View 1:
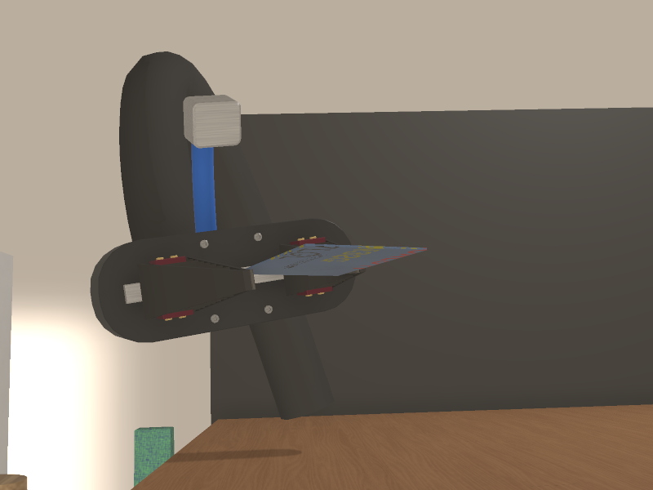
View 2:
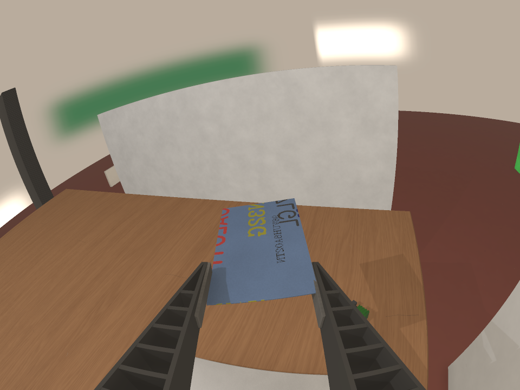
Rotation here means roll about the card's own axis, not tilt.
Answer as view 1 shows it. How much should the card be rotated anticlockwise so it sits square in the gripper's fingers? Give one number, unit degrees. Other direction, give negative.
9
